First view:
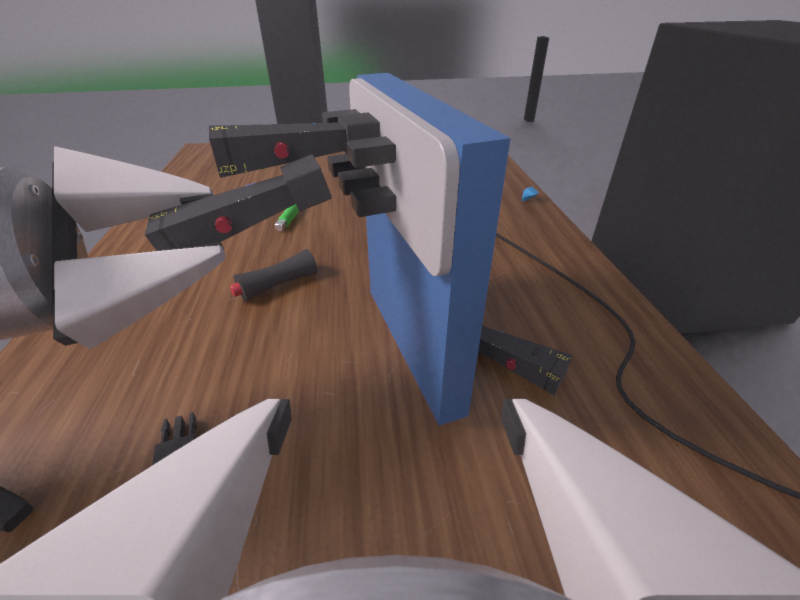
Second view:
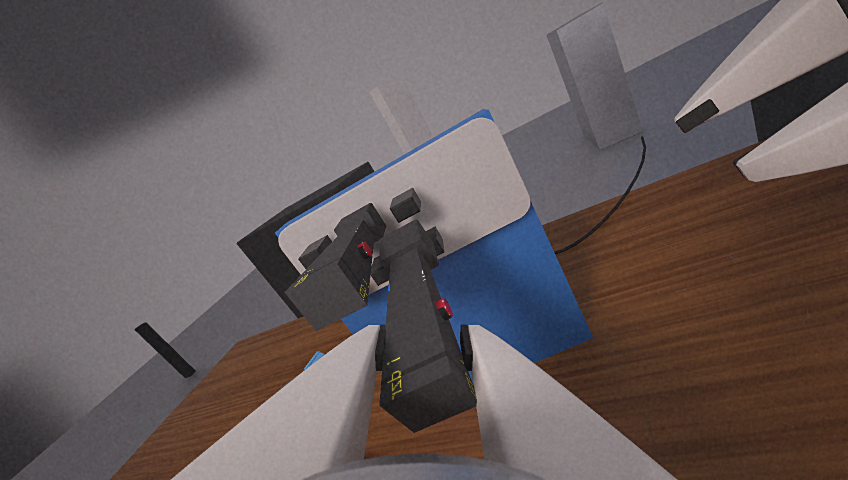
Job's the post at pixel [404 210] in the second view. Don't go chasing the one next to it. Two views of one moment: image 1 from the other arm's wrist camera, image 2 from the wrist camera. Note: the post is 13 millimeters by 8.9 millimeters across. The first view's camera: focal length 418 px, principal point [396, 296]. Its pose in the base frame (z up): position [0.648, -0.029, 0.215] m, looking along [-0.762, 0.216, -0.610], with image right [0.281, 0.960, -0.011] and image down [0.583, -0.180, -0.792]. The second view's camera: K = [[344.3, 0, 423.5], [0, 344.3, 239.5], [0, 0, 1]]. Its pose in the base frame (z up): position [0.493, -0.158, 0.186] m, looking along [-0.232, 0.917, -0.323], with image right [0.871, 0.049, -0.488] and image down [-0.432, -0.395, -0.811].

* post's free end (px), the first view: [349, 154]
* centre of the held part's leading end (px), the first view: [322, 176]
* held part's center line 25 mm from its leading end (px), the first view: [274, 195]
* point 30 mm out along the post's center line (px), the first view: [286, 162]
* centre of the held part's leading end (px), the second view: [406, 241]
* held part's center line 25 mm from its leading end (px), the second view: [411, 274]
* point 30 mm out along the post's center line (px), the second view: [401, 231]
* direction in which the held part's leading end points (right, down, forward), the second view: [-0.13, -0.55, 0.83]
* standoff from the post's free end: 13.7 mm
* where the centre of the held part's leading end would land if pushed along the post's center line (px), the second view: [407, 231]
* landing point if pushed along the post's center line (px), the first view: [349, 172]
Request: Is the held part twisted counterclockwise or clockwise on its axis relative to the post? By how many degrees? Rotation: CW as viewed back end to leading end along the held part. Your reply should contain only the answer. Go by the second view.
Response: 0.9 deg counterclockwise
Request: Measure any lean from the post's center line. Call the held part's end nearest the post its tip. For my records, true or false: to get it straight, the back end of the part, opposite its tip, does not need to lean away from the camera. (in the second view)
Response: True
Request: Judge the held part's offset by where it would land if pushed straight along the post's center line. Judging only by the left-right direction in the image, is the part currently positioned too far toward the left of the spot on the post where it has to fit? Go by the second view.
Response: No
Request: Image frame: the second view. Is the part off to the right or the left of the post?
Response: It's off to the right.
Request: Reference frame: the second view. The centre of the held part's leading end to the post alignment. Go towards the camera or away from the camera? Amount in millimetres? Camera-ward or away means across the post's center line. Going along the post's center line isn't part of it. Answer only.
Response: 10.9 mm towards
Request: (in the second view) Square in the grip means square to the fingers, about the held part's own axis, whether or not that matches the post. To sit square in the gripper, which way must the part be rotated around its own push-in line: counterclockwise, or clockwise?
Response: It must be rotated clockwise, by 29.4 degrees.
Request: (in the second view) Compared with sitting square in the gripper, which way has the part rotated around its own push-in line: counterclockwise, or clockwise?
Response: It has rotated counterclockwise, by 29.4 degrees.
